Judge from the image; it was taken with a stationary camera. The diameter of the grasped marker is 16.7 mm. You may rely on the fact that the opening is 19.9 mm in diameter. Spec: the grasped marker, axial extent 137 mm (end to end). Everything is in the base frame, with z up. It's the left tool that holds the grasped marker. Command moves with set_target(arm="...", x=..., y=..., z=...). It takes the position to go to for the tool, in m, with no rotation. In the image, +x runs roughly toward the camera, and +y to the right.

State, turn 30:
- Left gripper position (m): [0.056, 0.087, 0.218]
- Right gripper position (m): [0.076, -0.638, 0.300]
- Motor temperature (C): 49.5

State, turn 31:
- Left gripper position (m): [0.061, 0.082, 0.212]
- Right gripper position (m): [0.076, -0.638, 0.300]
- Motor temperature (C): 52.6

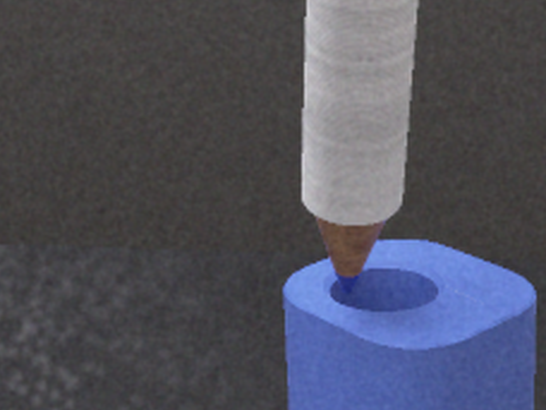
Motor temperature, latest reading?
52.6 C
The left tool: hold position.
set_target(arm="left", x=0.061, y=0.082, z=0.212)
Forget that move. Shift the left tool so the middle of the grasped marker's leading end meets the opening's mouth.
set_target(arm="left", x=0.049, y=0.089, z=0.207)
